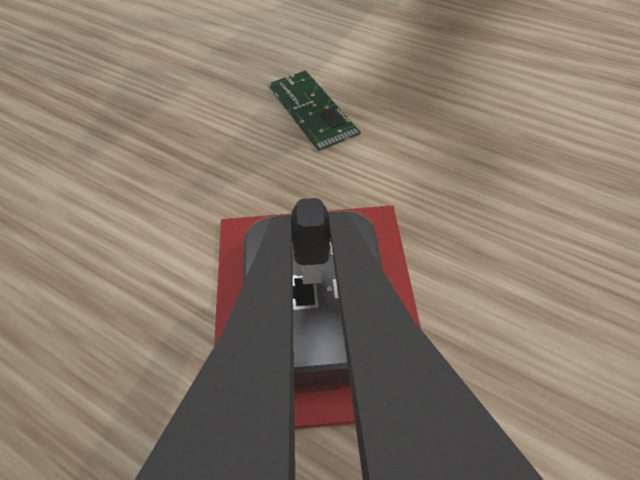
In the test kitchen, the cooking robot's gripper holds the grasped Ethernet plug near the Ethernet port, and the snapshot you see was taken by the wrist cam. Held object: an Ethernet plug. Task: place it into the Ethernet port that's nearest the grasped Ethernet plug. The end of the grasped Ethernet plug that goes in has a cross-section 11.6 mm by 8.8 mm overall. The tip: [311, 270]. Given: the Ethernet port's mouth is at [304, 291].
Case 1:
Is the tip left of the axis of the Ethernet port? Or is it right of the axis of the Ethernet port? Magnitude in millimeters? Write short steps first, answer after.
Tip at [311, 270], Ethernet port at [304, 291]
Gap along the axis ≈ 7.7 mm
Pushed straight in, it lands at [312, 280]
Its miss has a component of 8.7 px right
Scale that way ≈ 2.68 px/mm
Offset = 8.7 / 2.68 = 3.2 mm
Answer: Right, 3.2 mm

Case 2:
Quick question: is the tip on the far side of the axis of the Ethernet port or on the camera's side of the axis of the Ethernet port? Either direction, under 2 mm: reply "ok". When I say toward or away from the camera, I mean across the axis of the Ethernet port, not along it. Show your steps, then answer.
Tip at [311, 270], Ethernet port at [304, 291]
Gap along the axis ≈ 7.7 mm
Pushed straight in, it lands at [312, 280]
Its miss has a component of 9.6 px away from the camera
Scale that way ≈ 2.33 px/mm
Offset = 9.6 / 2.33 = 4.1 mm
Answer: Far side

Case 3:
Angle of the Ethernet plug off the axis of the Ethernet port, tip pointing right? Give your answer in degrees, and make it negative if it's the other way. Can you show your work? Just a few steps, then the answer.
Tip at [311, 270]
30 mm back along its center line: [310, 217]
If it were straight, that would be at [307, 219]
The difference has a component of 3.3 px right
At about 3.22 px/mm, that's 3.3 / 3.22 = 1.0 mm
Its upper end leans asin(1.0 / 30) = 2° that way, so its tip points left
Answer: -2
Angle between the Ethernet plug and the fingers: 68 deg
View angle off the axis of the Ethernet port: 29 deg
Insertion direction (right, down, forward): [0.03, 0.58, 0.81]
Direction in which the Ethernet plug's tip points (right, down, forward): [-0.01, 0.60, 0.80]
